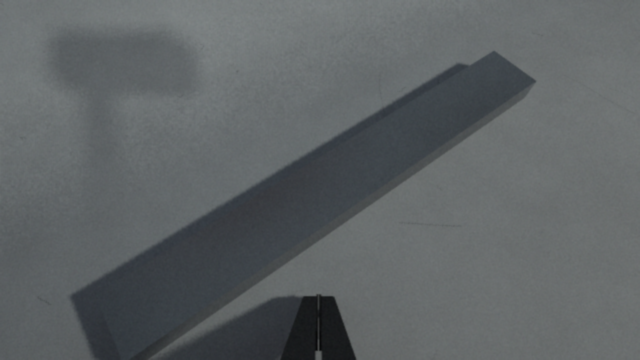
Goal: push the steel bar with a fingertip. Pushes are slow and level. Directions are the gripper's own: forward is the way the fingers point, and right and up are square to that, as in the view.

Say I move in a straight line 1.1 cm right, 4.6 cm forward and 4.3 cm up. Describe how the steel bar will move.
It slides, and turns clockwise by about 10° (seen from above).

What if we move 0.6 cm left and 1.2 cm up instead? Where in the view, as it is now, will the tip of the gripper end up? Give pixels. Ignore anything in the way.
(304, 274)
